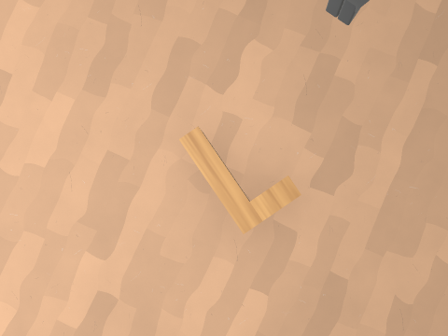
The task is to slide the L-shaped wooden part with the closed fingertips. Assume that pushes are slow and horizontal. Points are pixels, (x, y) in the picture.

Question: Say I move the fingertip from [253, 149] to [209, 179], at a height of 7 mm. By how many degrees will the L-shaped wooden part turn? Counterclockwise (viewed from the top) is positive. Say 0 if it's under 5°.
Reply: 26
